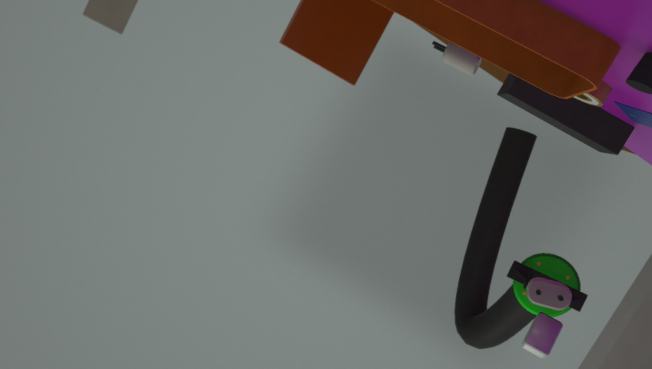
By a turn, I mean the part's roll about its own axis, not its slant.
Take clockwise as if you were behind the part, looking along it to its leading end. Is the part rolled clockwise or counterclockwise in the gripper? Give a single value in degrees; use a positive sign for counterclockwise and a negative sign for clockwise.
-12
